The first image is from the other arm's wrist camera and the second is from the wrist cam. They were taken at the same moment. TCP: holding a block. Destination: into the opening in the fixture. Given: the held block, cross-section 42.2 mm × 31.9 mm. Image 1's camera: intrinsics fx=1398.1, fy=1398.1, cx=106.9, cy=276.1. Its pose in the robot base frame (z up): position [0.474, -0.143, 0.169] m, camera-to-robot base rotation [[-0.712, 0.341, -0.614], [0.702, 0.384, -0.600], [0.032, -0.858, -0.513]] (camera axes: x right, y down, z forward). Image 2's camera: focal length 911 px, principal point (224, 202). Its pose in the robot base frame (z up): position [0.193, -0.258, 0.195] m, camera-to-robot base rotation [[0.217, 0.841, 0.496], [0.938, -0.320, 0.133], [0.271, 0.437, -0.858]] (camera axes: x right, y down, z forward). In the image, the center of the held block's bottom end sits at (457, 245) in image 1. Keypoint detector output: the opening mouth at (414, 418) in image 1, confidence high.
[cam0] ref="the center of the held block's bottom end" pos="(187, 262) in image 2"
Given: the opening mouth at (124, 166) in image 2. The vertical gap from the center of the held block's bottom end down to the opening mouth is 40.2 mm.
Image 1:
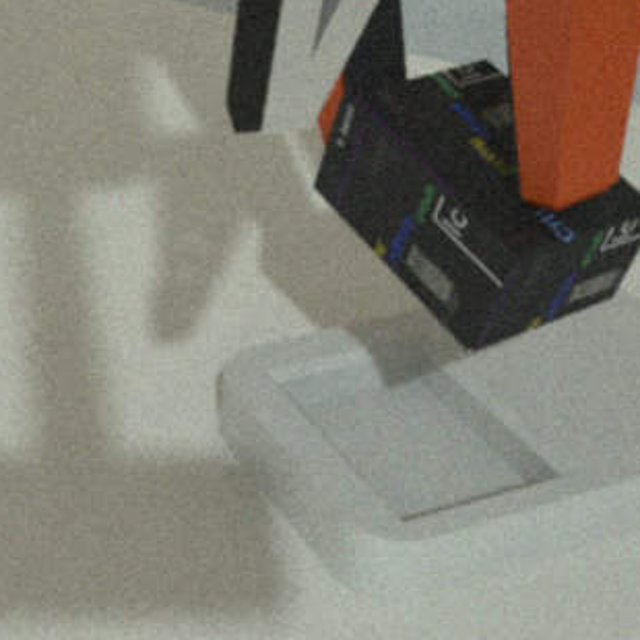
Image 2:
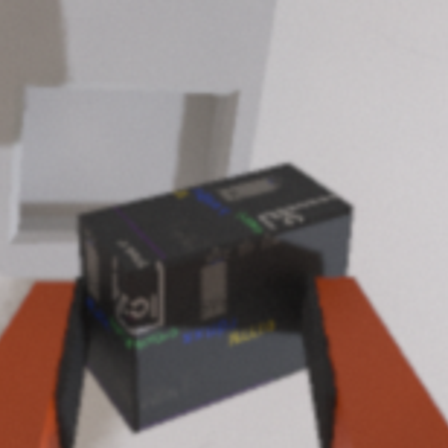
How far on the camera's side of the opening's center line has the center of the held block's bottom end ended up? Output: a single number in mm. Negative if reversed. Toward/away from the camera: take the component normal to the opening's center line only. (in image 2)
-3.4

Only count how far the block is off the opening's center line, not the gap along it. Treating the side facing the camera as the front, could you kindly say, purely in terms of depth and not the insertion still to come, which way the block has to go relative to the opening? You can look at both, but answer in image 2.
Toward the front

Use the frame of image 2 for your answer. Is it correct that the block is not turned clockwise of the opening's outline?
Yes

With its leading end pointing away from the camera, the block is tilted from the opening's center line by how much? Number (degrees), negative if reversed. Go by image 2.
-6.5

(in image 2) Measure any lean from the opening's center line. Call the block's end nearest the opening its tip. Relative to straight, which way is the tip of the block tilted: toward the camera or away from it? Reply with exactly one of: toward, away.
toward

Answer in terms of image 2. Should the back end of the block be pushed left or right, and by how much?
Left, 13.2°
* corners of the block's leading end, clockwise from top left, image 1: (318, 192), (448, 153), (603, 300), (468, 352)
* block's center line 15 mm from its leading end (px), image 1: (486, 178)
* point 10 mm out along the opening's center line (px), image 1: (422, 375)
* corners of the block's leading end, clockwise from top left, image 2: (79, 215), (283, 165), (275, 300), (89, 361)
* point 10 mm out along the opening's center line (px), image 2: (132, 185)
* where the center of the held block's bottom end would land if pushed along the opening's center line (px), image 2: (144, 172)
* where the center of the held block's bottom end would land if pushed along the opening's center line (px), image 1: (422, 434)
